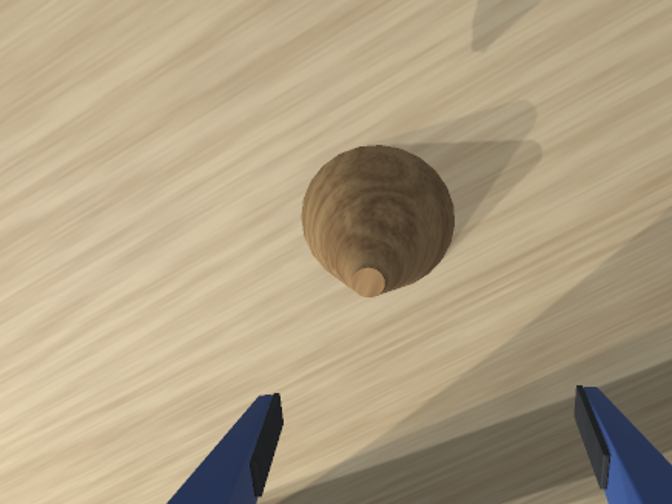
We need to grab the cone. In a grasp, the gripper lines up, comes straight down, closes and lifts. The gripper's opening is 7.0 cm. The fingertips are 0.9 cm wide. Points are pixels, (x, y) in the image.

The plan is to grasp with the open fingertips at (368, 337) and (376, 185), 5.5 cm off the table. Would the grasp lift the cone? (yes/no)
yes
